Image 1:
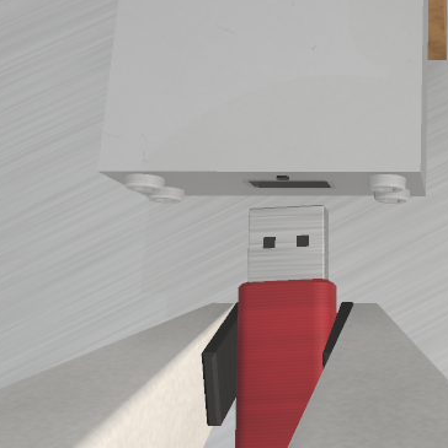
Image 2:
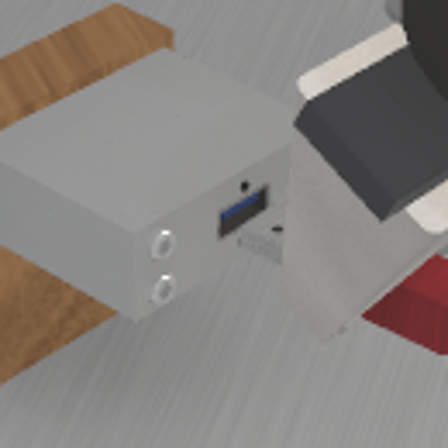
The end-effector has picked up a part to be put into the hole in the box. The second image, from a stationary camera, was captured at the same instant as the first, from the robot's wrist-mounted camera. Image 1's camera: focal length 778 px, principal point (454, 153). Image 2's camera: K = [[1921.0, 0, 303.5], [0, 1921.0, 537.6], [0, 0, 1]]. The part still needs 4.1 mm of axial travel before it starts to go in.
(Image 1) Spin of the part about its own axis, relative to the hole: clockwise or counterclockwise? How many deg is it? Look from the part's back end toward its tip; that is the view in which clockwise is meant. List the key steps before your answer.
Across its tip, its midline runs from (252, 210) to (326, 207)
Matched to the hole, that would run from (252, 210) to (326, 207)
So it's rolled about 0°
=> 0 deg
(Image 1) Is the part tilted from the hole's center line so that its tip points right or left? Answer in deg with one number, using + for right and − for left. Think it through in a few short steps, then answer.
Tip at (289, 208)
30 mm back along its center line: (288, 402)
If it were straight, that would be at (277, 402)
The difference has a component of 10.5 px right
At about 6.73 px/mm, that's 10.5 / 6.73 = 1.6 mm
Its back end leans asin(1.6 / 30) = 3° that way, so its tip points left
=> -3
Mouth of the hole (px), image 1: (290, 184)
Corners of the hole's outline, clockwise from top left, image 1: (247, 180), (326, 180), (331, 187), (255, 187)
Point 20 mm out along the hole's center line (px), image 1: (282, 308)
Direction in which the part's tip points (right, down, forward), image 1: [-0.05, -0.96, 0.26]
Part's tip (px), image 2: (260, 221)
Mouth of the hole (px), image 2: (243, 212)
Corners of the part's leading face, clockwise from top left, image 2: (239, 225), (281, 196), (281, 218), (239, 247)
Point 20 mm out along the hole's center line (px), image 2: (329, 256)
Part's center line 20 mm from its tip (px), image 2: (351, 264)
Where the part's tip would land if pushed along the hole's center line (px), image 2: (243, 213)
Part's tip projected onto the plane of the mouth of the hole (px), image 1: (290, 184)
